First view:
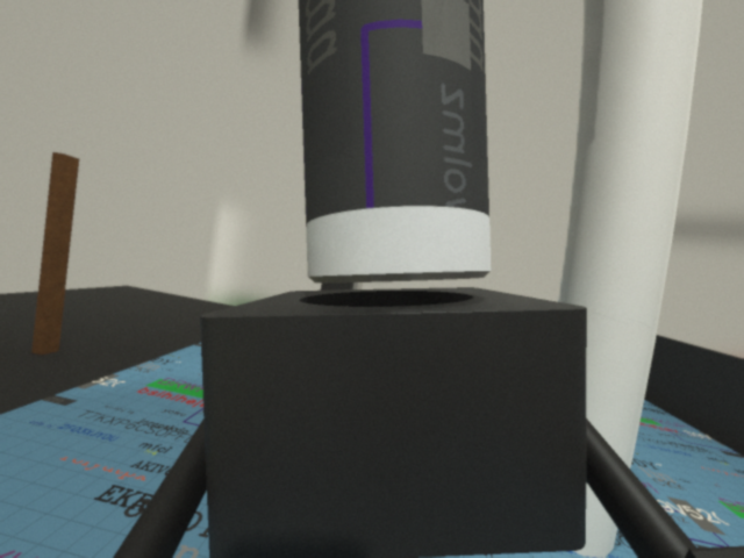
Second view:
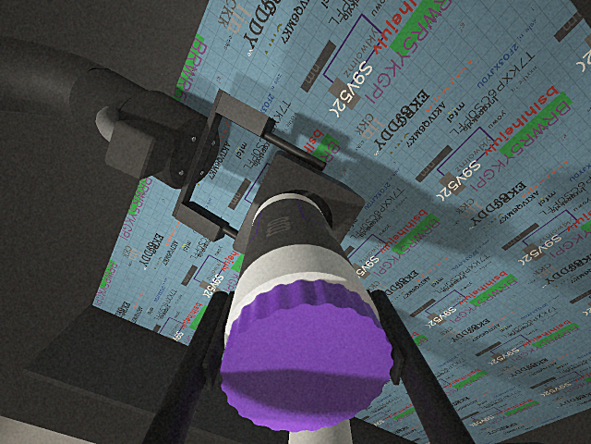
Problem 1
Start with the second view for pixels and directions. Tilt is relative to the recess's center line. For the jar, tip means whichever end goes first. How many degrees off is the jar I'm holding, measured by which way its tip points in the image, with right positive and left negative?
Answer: -2°
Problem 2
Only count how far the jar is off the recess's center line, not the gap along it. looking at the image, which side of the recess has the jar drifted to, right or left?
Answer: left
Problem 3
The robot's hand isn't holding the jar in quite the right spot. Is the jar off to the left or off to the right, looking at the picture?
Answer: It's off to the left.
